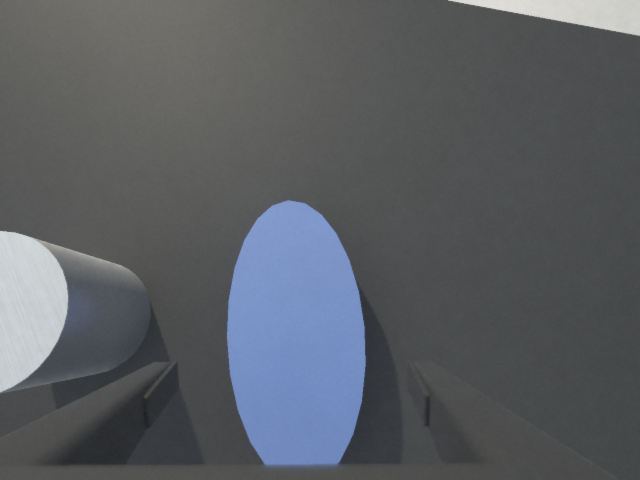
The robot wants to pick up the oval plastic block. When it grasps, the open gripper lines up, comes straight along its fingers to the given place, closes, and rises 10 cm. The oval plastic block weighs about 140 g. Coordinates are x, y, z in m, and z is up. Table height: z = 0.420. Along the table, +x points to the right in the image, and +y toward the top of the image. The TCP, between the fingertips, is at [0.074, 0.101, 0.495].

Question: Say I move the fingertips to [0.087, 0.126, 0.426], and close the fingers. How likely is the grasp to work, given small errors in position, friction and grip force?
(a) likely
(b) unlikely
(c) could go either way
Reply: b

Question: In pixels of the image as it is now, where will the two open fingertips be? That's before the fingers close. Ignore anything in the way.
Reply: [255, 308] and [400, 307]

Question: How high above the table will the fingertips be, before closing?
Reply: 0.006 m

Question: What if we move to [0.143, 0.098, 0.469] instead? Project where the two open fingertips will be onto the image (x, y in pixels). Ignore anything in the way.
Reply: [376, 376] and [567, 375]

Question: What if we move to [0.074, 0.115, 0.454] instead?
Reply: [214, 331] and [385, 330]

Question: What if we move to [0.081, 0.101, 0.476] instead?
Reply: [215, 368] and [413, 367]

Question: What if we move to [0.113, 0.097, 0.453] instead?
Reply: [303, 372] and [477, 371]
